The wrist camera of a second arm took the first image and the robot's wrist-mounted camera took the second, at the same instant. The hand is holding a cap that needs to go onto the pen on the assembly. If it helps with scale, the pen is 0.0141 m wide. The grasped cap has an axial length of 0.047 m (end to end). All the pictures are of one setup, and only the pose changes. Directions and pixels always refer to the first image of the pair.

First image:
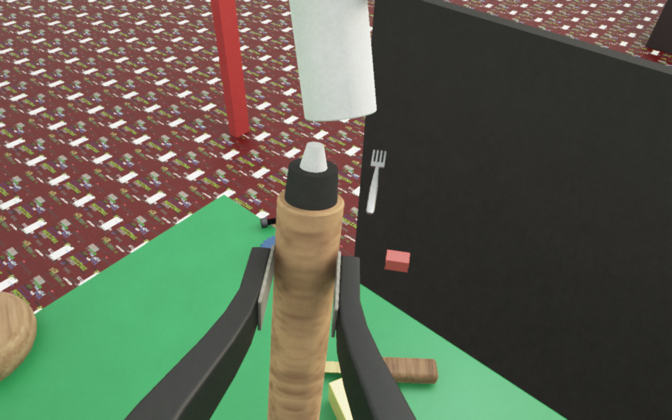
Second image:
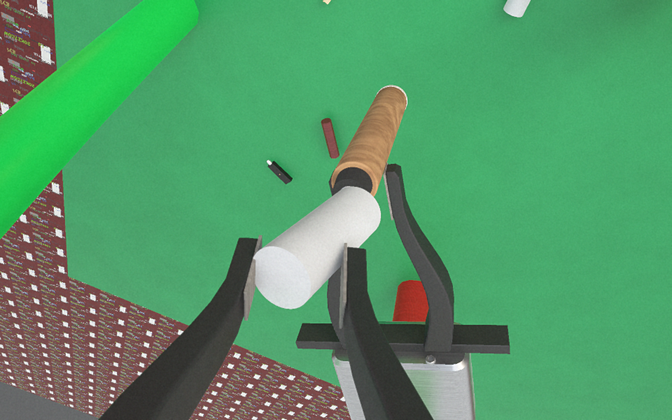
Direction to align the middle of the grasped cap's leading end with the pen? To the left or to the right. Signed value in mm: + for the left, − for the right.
5.6
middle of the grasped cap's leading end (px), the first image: [340, 114]

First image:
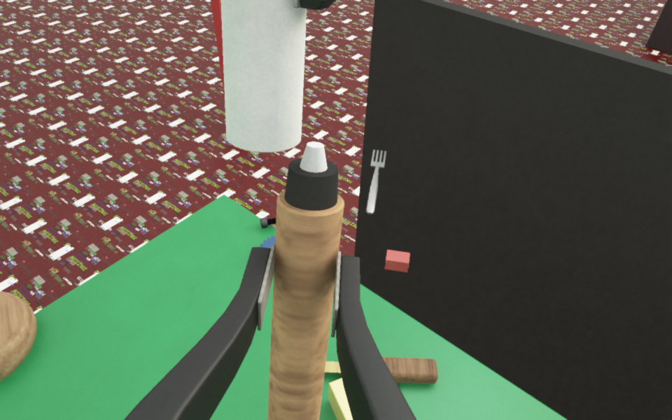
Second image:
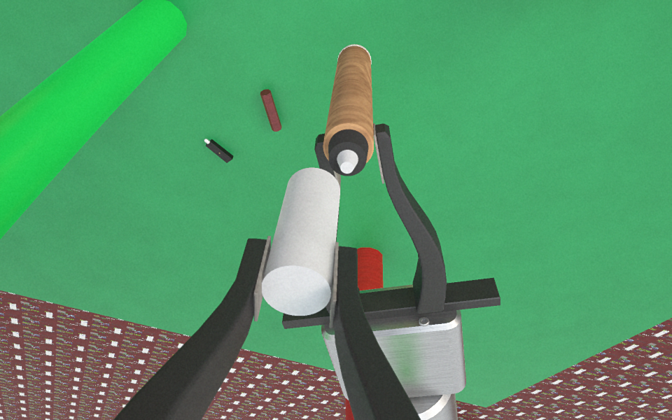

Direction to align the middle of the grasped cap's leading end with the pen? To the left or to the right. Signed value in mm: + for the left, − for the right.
-12.5
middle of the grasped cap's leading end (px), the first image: [264, 138]

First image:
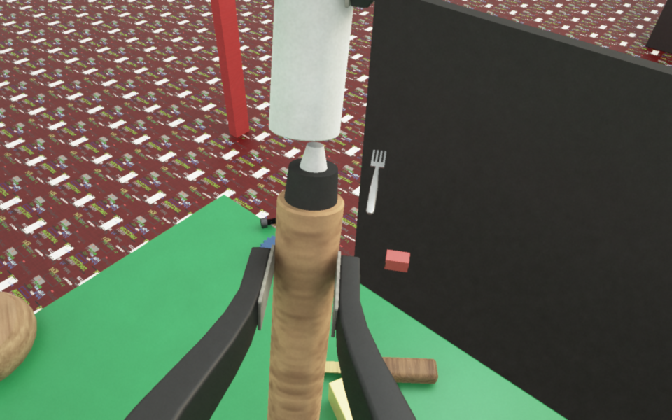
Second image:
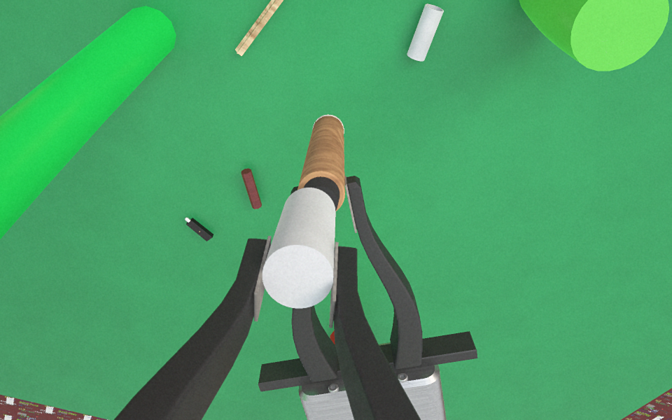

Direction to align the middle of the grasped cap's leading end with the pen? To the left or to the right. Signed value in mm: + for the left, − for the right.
-3.0
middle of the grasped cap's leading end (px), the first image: [304, 130]

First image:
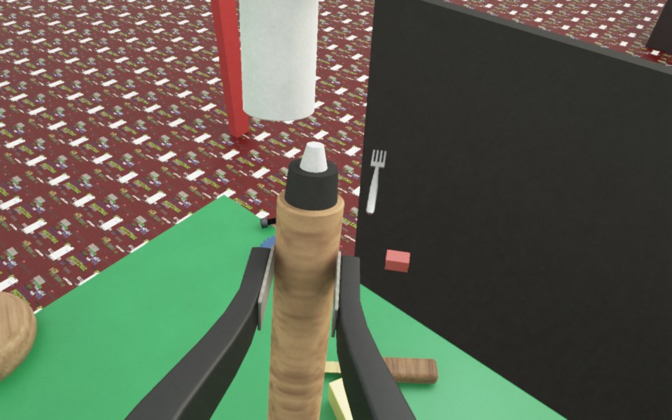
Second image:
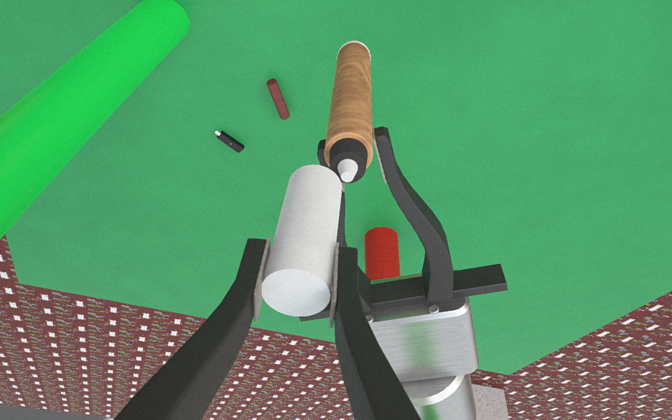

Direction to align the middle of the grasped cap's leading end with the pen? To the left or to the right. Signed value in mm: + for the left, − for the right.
-9.6
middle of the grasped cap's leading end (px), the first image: [278, 109]
